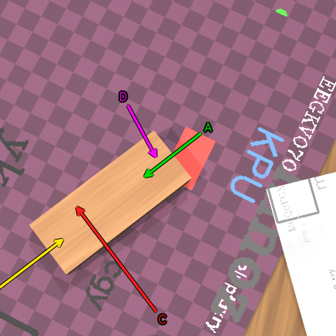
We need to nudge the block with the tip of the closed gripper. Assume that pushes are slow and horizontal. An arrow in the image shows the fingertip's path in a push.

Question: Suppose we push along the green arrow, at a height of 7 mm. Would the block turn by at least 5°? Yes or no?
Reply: No
